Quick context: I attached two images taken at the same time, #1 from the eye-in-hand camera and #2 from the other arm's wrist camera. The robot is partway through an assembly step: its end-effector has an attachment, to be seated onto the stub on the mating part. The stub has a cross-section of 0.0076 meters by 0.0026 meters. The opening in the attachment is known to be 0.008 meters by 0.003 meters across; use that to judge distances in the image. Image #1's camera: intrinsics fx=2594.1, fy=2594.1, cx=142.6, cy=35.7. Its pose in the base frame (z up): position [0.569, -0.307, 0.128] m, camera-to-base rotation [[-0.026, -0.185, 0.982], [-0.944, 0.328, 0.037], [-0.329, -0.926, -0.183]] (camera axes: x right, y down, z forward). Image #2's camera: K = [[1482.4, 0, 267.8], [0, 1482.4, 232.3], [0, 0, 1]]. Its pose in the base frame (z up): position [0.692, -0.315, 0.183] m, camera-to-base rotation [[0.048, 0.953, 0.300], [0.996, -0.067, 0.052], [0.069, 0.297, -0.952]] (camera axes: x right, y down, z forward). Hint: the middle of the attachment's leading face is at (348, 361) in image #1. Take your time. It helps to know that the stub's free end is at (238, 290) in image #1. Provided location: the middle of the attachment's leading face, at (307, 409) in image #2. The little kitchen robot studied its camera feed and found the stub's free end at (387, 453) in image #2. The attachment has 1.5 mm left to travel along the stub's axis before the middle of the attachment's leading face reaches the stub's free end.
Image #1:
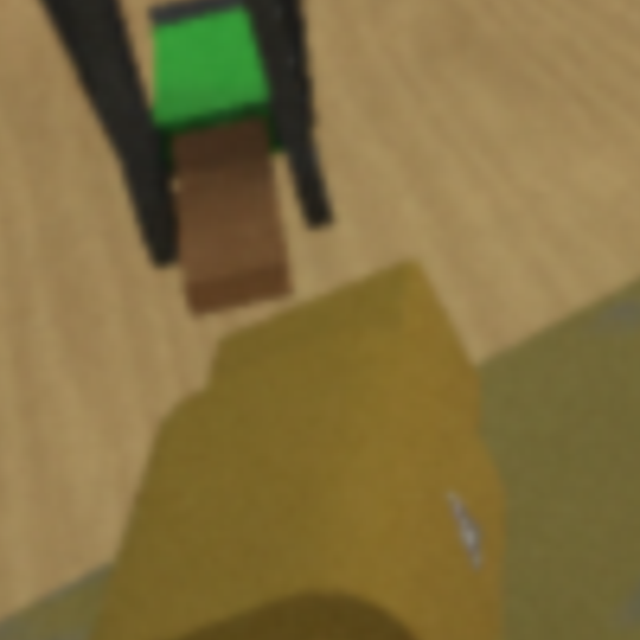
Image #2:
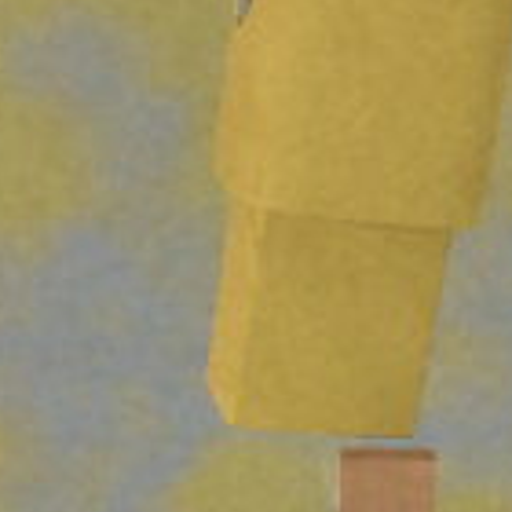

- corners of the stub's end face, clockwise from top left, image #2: (339, 447), (434, 449), (436, 460), (339, 458)
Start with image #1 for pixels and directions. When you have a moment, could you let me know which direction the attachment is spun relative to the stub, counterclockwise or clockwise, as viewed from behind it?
Counterclockwise
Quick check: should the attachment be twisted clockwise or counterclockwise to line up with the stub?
clockwise
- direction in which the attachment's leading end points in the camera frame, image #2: [-0.15, 0.96, 0.24]
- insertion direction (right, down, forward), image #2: [0.00, 0.98, 0.19]
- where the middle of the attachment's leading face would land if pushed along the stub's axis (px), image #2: (307, 426)
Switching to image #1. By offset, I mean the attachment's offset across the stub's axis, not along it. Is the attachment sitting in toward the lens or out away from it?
out
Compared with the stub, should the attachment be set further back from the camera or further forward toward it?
Further forward
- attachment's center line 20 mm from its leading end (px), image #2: (345, 179)
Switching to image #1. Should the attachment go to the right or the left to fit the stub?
It should go to the left.
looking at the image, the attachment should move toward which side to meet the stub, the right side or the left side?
the left side
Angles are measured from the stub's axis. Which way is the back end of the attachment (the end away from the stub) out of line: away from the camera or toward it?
Toward it
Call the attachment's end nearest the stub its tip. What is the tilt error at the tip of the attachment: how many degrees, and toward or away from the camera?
2° away from the camera
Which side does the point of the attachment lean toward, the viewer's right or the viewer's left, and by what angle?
The viewer's right, 9°
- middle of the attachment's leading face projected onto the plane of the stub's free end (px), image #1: (346, 352)
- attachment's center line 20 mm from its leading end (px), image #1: (325, 490)
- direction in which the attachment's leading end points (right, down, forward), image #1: [0.15, -0.29, 0.95]
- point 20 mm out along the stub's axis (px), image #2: (391, 207)
